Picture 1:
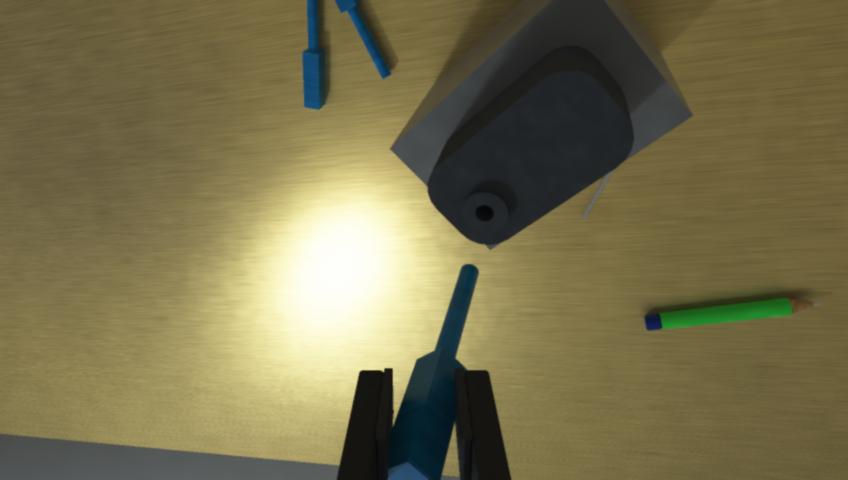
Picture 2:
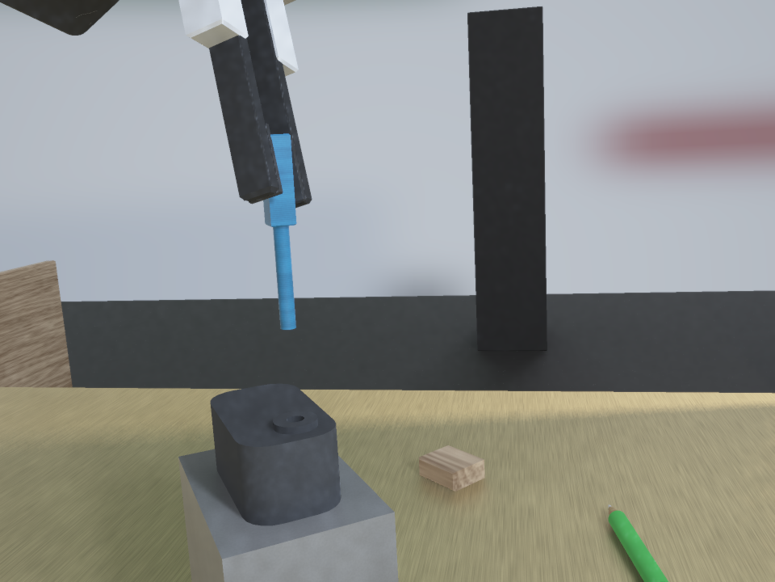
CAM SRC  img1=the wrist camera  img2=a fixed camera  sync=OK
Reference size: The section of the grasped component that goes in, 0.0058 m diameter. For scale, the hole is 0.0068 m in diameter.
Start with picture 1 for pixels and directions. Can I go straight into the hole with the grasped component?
Yes. It's lined up and straight, so push it straight in.
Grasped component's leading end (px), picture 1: [469, 271]
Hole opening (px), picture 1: [484, 213]
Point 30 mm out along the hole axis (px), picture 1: [472, 260]
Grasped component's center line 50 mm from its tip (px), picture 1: [431, 399]
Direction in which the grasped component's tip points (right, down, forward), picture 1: [0.25, -0.55, 0.80]
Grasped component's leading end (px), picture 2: [288, 327]
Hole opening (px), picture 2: [295, 418]
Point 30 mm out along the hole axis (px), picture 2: [289, 342]
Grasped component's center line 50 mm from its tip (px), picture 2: [278, 192]
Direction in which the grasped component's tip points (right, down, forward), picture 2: [0.04, 0.98, 0.20]
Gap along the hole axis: 35.6 mm
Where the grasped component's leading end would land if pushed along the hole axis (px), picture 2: [295, 418]
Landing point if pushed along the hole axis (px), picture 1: [484, 213]

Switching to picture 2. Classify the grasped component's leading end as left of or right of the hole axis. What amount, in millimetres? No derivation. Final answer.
Right, 0.1 mm

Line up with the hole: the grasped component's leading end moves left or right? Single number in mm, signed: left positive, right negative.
0.1

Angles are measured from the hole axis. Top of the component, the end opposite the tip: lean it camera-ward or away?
Away
